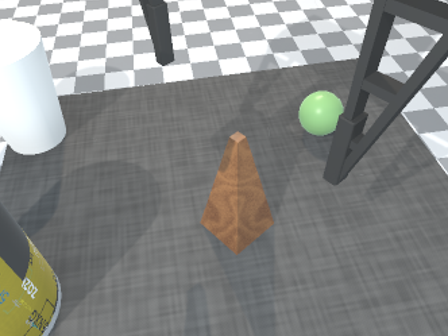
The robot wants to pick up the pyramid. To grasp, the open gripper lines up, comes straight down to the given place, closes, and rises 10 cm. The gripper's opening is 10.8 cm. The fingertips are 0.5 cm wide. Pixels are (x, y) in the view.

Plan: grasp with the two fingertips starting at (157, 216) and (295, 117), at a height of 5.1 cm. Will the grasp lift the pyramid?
Yes
